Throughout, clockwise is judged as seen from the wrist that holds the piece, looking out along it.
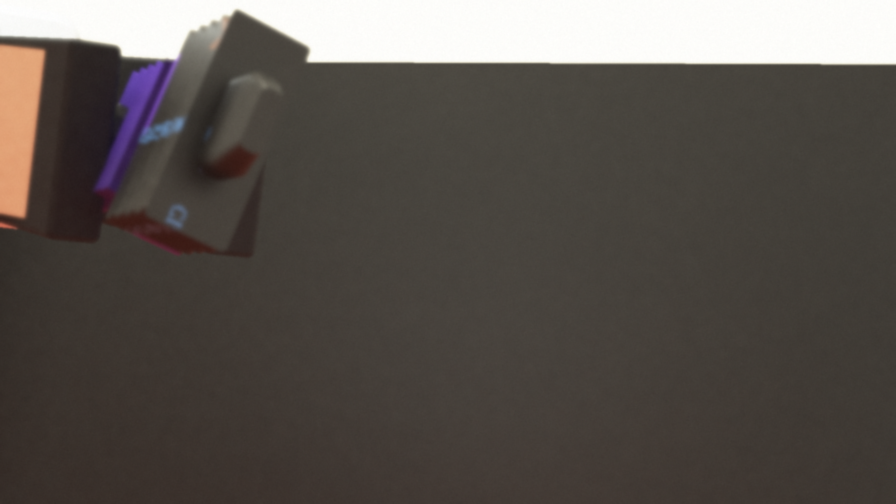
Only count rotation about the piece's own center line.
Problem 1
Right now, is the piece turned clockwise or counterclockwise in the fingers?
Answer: counterclockwise
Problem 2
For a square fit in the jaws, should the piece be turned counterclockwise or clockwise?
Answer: clockwise
